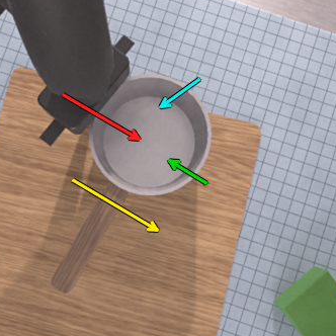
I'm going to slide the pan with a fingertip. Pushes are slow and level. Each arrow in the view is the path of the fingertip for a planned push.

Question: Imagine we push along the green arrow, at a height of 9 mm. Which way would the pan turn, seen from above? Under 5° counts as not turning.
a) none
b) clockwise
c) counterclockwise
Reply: a
